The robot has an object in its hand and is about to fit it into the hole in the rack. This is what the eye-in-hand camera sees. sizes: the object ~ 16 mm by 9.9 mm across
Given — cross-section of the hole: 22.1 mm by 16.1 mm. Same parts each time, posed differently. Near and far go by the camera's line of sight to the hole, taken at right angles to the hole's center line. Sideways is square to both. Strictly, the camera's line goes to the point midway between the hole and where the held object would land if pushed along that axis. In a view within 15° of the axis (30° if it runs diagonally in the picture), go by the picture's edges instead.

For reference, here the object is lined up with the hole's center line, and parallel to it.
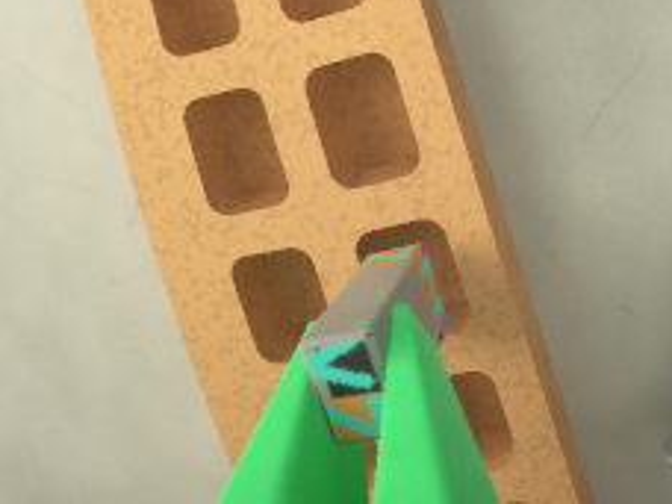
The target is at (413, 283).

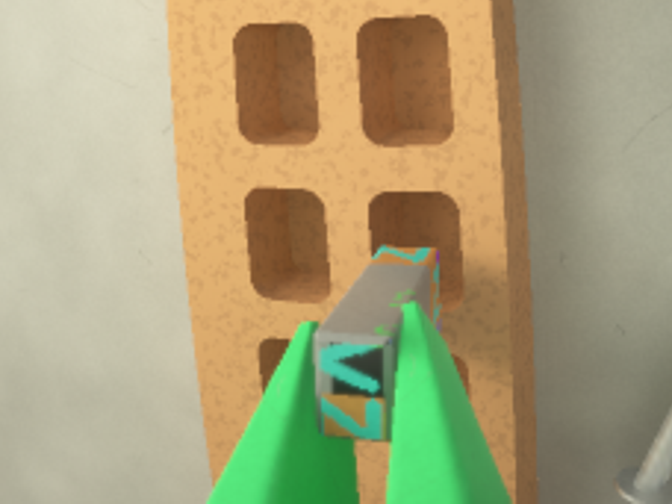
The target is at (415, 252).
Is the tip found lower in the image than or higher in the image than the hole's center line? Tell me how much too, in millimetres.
6 mm lower

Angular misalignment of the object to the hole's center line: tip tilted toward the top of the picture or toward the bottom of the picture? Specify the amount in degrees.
0°
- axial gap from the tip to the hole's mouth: 3 mm

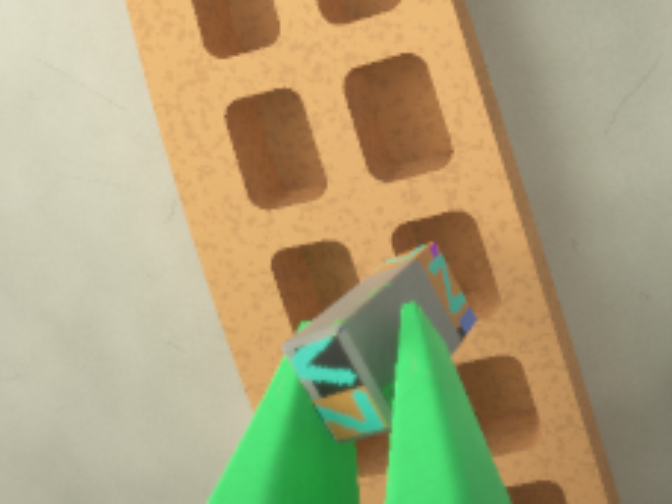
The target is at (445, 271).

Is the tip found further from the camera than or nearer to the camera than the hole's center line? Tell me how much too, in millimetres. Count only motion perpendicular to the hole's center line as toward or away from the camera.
1 mm nearer

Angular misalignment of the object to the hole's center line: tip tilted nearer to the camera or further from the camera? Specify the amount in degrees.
3° nearer
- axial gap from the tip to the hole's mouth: 13 mm

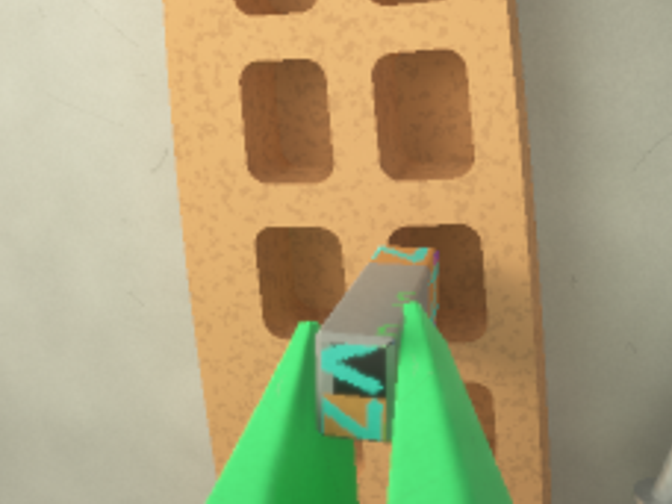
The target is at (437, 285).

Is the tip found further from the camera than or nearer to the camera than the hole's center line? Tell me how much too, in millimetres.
2 mm further
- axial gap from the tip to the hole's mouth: 3 mm

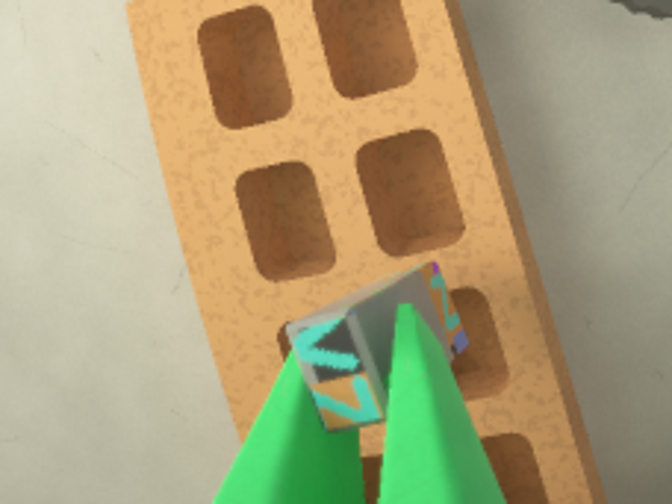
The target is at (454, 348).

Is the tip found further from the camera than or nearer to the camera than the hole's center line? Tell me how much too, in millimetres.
7 mm nearer

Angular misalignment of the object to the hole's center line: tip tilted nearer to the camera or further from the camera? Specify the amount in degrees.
0°
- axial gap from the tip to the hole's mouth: 9 mm

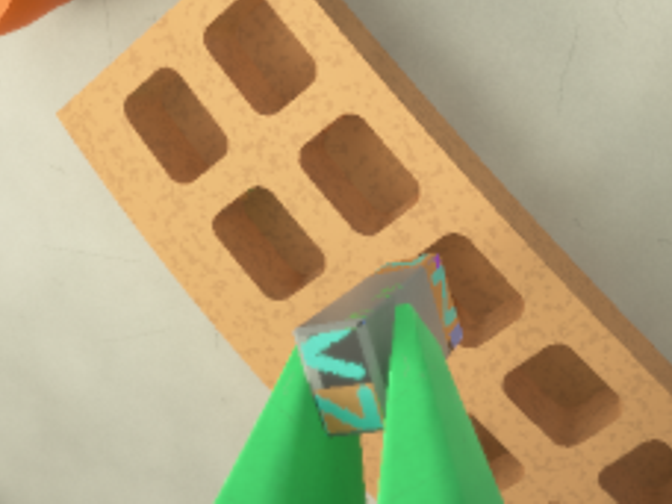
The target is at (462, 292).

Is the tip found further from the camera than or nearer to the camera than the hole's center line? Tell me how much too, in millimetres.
4 mm nearer

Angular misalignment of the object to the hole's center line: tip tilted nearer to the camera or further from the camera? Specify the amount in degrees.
2° further
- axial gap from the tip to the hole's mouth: 19 mm

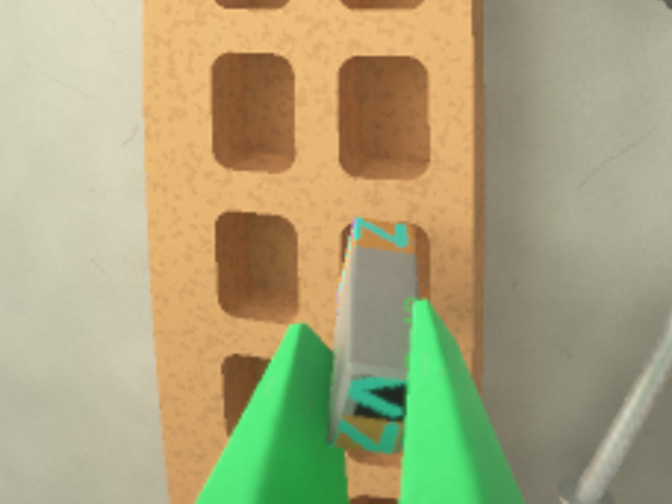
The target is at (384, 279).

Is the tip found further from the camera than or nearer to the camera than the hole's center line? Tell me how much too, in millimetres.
6 mm nearer

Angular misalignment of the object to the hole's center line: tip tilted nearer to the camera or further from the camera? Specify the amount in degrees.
6° nearer
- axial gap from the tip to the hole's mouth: 9 mm

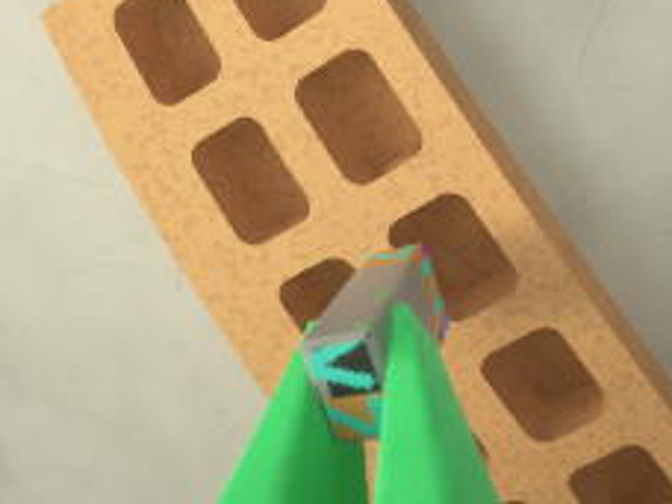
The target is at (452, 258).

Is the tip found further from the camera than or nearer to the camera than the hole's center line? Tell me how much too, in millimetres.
6 mm further

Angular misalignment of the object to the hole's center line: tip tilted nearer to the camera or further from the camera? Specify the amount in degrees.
0°
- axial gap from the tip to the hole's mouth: 6 mm
